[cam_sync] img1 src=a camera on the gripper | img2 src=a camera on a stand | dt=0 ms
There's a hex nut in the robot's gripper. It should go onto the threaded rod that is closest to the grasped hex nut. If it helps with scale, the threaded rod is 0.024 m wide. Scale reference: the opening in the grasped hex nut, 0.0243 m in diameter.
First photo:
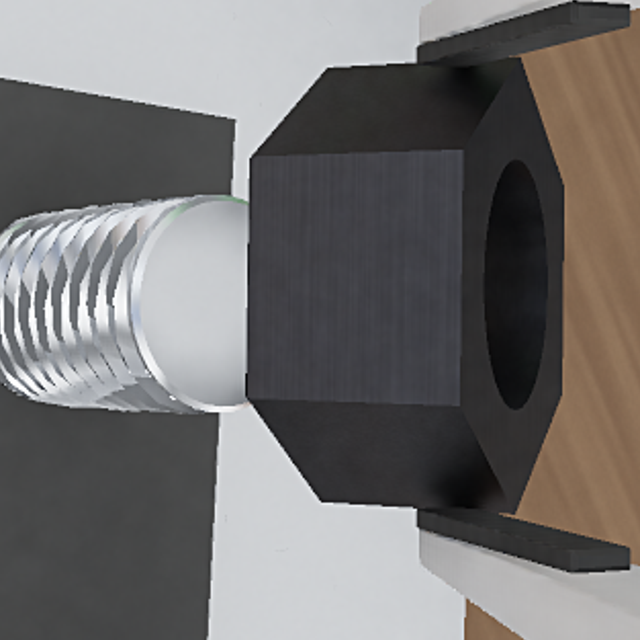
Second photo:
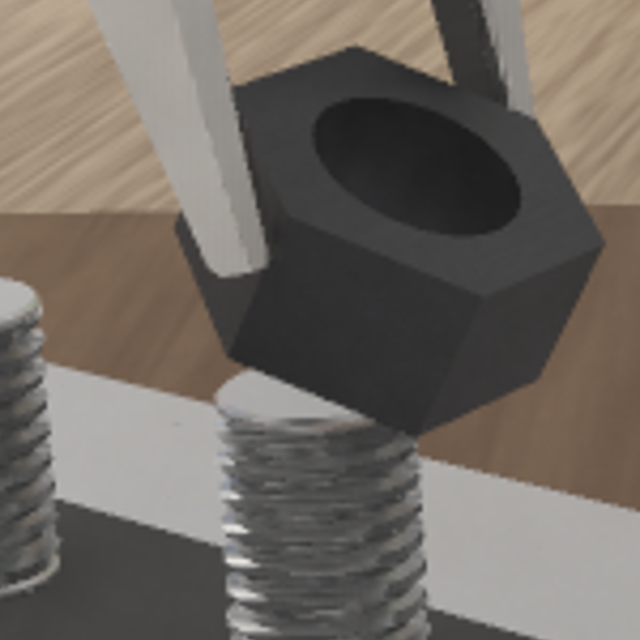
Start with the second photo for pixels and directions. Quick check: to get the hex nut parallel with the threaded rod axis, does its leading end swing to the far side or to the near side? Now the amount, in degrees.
21° to the near side

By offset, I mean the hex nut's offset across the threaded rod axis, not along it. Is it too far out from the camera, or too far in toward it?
Too far in toward the camera, 1.6 mm.

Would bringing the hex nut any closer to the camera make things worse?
Yes

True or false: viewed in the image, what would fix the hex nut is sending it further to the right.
False

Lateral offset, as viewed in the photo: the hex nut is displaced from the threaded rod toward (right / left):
Right

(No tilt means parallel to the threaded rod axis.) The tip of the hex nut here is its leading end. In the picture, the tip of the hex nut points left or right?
left
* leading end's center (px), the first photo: (321, 284)
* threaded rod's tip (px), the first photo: (225, 303)
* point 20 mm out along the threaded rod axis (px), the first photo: (348, 299)
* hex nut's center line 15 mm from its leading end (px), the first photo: (463, 284)
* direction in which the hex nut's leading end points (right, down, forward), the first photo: [-0.90, 0.00, 0.44]
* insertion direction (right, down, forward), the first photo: [-0.56, 0.03, 0.83]
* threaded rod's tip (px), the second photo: (315, 387)
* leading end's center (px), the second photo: (354, 305)
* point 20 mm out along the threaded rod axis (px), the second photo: (305, 219)
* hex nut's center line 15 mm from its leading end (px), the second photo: (400, 203)
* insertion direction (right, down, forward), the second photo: [0.07, 0.97, 0.25]
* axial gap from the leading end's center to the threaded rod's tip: 10.0 mm
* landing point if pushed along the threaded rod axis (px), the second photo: (358, 390)
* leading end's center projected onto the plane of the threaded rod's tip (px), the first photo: (262, 286)

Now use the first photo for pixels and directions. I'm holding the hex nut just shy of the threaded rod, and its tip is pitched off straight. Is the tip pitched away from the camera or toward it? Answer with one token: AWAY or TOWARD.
TOWARD

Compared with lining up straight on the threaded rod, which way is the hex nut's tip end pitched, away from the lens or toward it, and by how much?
Toward the lens, 30°
